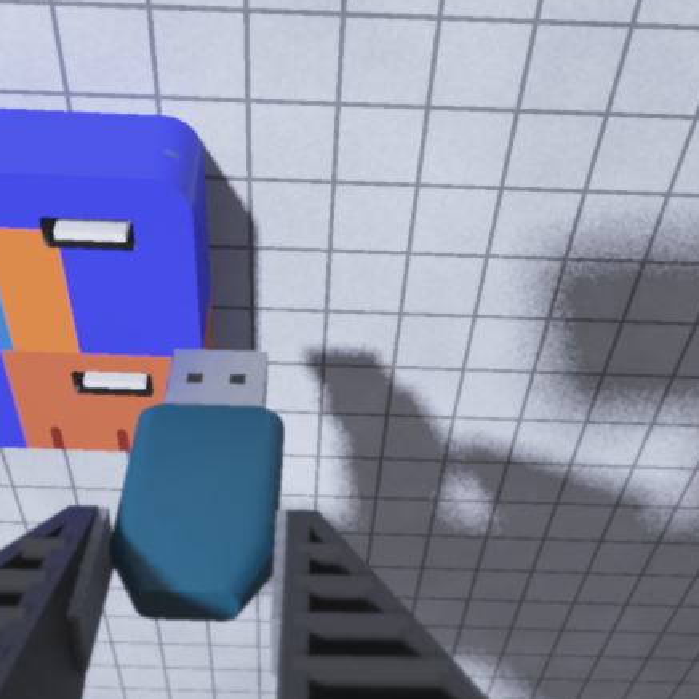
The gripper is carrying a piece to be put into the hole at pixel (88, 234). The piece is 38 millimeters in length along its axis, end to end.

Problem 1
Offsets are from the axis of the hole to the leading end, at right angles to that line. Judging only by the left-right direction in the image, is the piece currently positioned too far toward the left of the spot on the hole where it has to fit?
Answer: No

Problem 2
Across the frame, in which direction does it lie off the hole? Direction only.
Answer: right

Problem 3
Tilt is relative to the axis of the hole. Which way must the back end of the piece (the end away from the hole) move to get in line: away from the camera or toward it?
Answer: Away from the camera

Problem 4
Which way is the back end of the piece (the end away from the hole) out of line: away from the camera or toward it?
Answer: Toward it

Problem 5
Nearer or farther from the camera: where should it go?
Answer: nearer

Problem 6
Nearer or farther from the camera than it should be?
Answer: farther

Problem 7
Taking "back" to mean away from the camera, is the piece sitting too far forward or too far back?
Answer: too far back
